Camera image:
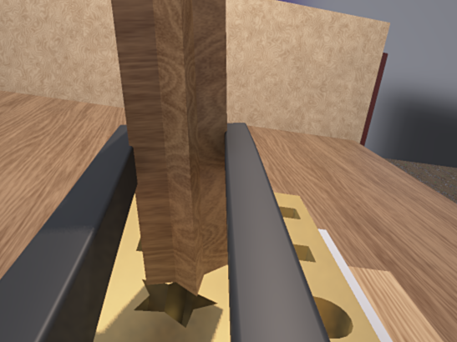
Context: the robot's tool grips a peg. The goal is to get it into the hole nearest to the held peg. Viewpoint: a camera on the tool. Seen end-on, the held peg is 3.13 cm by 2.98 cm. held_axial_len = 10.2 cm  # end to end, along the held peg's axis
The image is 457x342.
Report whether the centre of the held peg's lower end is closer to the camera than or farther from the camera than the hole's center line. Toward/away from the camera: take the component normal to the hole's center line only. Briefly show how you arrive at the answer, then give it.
Bottom at (185, 265), hole at (174, 298)
Gap along the axis ≈ 12.1 mm
Pushed straight in, it lands at (180, 292)
Its miss has a component of 6.1 px farther from the camera
Scale that way ≈ 1.56 px/mm
Offset = 6.1 / 1.56 = 3.9 mm
Final answer: Farther
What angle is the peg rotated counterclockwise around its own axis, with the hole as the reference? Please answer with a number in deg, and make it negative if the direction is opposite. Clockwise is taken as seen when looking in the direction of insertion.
0
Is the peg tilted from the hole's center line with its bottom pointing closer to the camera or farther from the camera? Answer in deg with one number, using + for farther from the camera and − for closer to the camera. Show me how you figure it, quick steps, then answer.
If it were straight, the peg would be seen about 60° from end-on
It's seen about 48° from end-on
Its back end leans 60 - 48 = 12° closer to the camera, so its bottom points farther from the camera
Final answer: 12
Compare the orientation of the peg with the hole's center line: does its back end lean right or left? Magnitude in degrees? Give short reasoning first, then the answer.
Bottom at (185, 265)
50 mm back along its center line: (177, 148)
If it were straight, that would be at (206, 139)
The difference has a component of 26.2 px left
At about 2.95 px/mm, that's 26.2 / 2.95 = 8.9 mm
Its back end leans asin(8.9 / 50) = 10° that way, so its bottom points right
Final answer: 10° left
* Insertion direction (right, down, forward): [-0.17, 0.96, 0.24]
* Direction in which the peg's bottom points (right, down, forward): [0.01, 0.89, 0.45]
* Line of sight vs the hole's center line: 56°
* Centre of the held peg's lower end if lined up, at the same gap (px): (178, 269)
